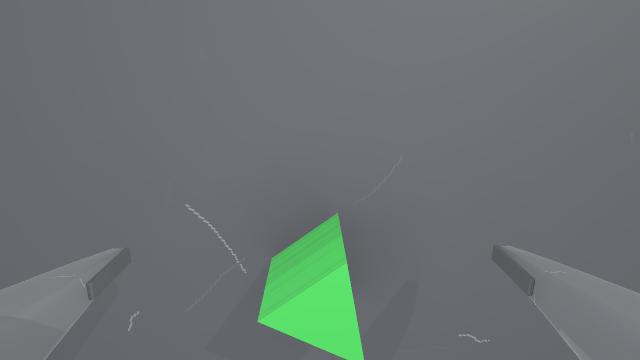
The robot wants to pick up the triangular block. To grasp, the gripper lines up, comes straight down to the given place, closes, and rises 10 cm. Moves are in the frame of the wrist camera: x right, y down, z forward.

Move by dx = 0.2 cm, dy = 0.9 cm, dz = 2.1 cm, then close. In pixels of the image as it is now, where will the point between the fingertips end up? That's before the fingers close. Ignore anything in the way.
(320, 267)

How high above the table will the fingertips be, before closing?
0.7 cm

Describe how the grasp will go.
It's held firmly, and lifts cleanly.
